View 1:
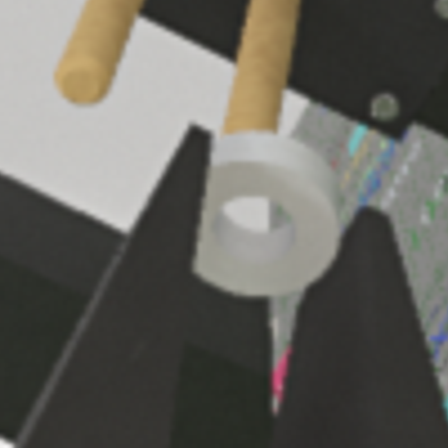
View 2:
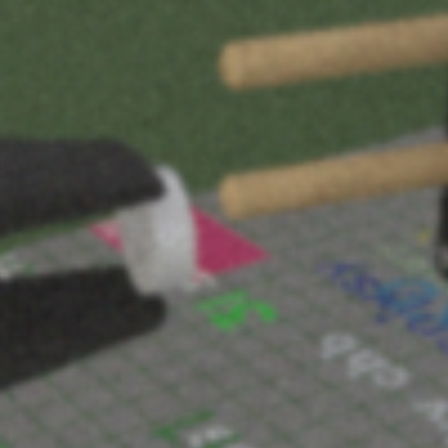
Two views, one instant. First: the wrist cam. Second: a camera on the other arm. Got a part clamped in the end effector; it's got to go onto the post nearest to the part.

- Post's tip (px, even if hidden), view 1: (243, 165)
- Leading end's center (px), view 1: (260, 198)
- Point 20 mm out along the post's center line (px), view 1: (223, 269)
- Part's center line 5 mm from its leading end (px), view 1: (255, 224)
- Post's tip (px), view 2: (225, 199)
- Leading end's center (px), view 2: (174, 227)
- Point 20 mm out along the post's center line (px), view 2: (100, 220)
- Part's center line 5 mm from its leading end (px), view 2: (143, 232)
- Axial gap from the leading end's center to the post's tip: 9.4 mm
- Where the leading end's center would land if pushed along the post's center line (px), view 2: (232, 217)
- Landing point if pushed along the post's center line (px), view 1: (267, 152)

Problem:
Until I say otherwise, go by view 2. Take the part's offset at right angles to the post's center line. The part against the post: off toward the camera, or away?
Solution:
toward the camera

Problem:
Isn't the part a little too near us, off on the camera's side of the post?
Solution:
Yes

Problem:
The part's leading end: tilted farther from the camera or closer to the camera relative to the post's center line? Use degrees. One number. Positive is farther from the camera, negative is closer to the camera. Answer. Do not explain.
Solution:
0
